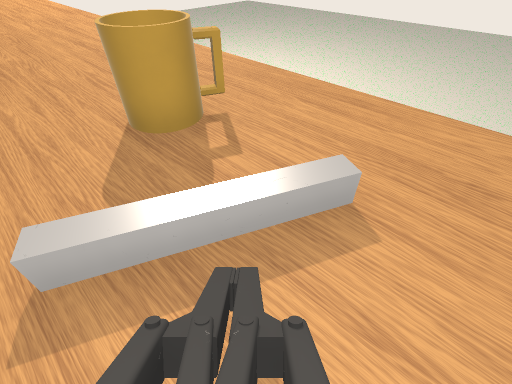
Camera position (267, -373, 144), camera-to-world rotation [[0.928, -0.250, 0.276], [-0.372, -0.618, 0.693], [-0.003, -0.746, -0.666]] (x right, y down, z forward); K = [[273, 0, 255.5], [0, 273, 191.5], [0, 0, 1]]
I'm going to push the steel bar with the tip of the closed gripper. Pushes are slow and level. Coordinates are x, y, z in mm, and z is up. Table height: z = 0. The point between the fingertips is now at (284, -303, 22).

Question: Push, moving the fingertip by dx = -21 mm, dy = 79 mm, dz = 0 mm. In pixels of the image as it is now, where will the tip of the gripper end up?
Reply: (168, 191)

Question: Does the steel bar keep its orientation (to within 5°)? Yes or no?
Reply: No
